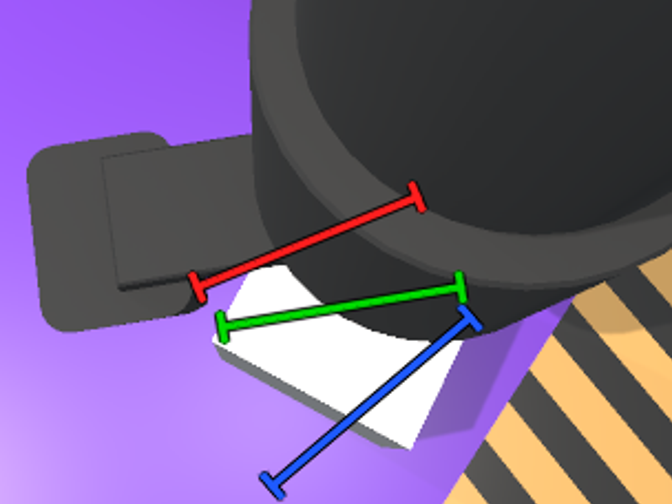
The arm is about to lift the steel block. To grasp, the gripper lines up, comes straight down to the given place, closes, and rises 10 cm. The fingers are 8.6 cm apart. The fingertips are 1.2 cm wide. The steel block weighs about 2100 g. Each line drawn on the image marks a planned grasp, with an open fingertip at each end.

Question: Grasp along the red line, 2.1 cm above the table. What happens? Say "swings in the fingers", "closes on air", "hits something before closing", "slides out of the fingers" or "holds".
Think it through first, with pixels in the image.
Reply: Open fingertips: [197, 287] and [417, 197]
Way in: clear.
The fingers overlap it by 4.5 cm from their tips.
They meet a corner or a slope.
That's too steep for friction to hold.
Answer: slides out of the fingers
